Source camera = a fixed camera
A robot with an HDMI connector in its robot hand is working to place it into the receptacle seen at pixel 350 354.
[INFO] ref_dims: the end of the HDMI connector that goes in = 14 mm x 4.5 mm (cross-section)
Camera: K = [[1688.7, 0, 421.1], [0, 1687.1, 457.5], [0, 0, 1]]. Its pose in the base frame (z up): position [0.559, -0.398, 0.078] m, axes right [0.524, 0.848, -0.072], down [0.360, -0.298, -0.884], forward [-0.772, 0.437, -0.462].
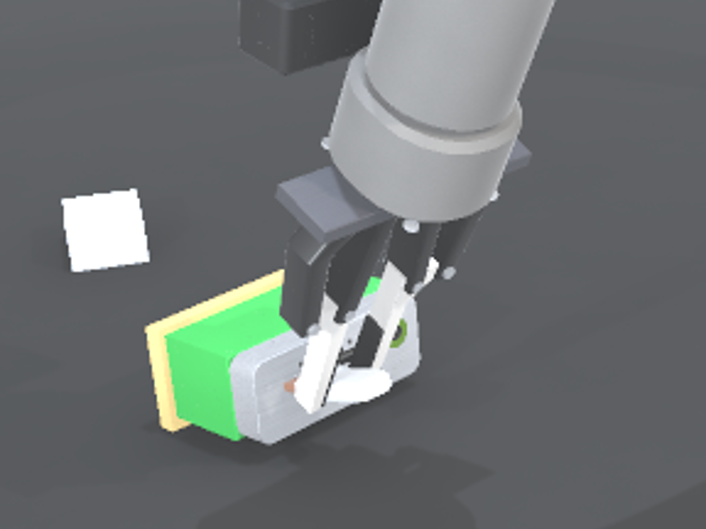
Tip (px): (299, 382)
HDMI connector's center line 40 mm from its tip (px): (365, 386)
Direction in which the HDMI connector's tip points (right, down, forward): [-0.64, -0.06, 0.77]
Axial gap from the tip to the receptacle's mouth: 1 mm
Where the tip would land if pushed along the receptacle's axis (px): (297, 382)
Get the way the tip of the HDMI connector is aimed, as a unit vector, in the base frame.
[-0.95, -0.19, -0.25]
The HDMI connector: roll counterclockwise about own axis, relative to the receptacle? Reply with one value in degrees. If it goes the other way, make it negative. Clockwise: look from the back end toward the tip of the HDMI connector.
0
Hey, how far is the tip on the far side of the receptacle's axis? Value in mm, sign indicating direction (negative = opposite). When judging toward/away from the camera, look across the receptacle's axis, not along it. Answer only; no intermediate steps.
-22
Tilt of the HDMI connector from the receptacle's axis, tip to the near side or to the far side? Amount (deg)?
Far side, 11°
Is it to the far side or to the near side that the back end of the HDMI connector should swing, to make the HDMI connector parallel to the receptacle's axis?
Far side
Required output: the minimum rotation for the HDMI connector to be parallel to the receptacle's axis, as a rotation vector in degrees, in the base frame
[-4, 14, 3]
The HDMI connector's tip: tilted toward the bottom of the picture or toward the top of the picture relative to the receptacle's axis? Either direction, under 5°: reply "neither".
Down
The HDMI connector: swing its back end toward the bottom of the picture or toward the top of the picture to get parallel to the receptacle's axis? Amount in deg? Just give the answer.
Down, 10°
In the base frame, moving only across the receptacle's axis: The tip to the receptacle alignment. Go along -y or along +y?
+y
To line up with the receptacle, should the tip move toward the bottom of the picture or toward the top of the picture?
Up
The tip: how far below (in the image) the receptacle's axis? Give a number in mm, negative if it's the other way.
16
